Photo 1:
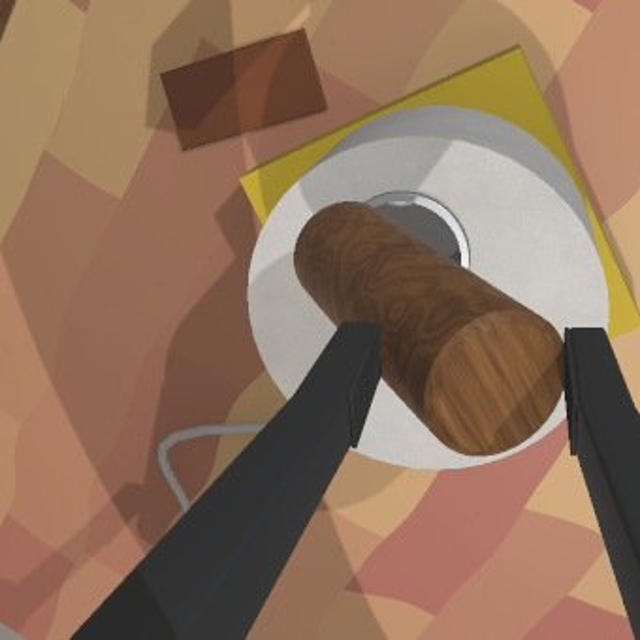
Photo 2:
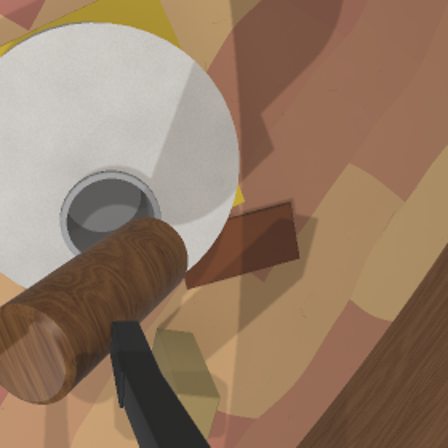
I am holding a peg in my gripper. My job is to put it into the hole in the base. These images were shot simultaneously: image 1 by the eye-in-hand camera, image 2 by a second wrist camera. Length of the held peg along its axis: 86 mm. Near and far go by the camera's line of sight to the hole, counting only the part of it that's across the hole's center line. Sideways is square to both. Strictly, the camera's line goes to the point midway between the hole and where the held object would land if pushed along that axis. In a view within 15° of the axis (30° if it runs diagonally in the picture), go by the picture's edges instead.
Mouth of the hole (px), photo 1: [403, 257]
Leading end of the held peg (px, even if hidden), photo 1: [343, 252]
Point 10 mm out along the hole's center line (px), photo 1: [398, 270]
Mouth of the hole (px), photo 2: [110, 221]
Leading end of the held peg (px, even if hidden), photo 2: [152, 254]
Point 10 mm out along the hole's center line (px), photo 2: [113, 229]
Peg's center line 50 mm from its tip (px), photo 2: [87, 306]
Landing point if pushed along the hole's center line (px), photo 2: [145, 239]
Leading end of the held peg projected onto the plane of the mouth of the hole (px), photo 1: [356, 232]
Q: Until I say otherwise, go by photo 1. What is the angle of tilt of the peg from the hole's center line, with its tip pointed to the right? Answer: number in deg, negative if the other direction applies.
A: -26.2
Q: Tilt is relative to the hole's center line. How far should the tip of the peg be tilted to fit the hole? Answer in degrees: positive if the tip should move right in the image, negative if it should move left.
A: +26.2°
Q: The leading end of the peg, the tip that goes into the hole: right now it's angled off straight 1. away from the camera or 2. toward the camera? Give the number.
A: 1
